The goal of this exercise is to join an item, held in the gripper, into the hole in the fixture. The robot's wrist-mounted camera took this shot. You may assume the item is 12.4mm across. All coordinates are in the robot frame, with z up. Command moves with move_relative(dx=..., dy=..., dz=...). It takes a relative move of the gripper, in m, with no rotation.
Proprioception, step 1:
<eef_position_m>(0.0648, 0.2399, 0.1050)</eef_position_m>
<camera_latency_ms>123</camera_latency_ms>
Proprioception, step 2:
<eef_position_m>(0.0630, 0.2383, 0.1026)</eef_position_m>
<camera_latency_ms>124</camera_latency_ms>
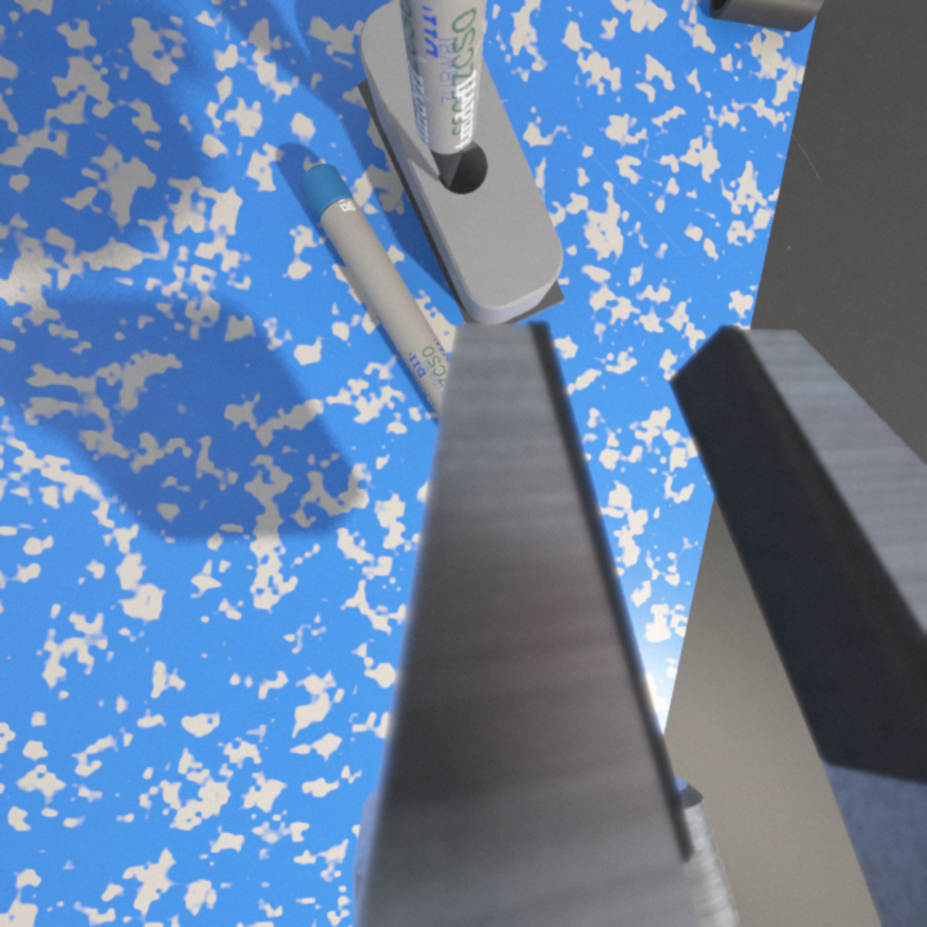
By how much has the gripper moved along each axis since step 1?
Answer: (-0.0018, -0.0016, -0.0024)
